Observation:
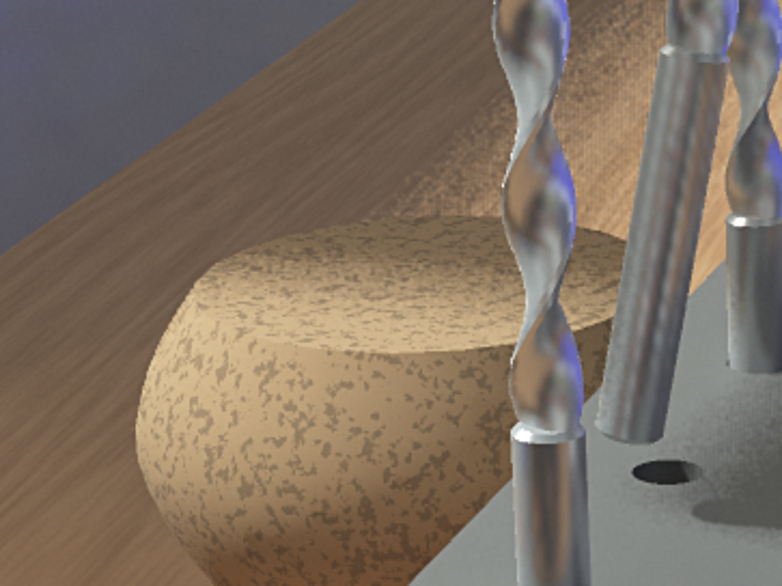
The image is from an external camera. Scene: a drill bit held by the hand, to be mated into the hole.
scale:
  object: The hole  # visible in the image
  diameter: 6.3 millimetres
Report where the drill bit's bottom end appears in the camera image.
[628, 435]
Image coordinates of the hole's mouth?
[667, 472]
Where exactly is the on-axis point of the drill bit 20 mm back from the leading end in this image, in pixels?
[666, 215]
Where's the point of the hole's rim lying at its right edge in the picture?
[703, 471]
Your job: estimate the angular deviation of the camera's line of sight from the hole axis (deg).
69°
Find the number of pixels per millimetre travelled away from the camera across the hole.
4.0
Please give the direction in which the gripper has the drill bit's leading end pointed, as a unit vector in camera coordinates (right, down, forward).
[-0.10, 0.96, 0.27]
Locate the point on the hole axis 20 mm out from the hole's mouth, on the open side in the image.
[660, 258]
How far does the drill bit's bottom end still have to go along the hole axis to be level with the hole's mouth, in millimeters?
6 mm
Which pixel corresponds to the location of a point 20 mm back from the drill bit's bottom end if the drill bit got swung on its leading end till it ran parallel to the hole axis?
[620, 214]
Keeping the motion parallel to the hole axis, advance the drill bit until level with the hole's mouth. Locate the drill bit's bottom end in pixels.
[630, 501]
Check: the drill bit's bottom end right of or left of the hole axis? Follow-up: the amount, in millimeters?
Left, 3 mm
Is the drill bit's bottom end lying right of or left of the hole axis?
Left
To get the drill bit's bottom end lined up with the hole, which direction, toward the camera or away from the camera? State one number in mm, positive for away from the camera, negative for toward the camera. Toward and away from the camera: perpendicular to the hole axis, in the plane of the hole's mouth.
7
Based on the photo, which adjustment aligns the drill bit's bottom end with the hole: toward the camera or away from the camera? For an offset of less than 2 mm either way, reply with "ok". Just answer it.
Away
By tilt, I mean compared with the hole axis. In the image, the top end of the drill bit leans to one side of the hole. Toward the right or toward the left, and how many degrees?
Toward the right, 11°
